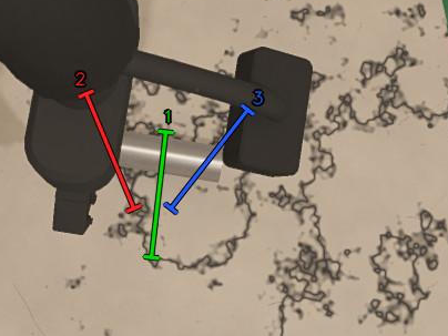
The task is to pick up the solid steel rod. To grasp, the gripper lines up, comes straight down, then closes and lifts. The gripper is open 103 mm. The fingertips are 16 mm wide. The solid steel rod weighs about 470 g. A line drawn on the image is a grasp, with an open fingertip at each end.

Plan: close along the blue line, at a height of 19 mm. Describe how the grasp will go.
It slips out of the fingers as they lift.
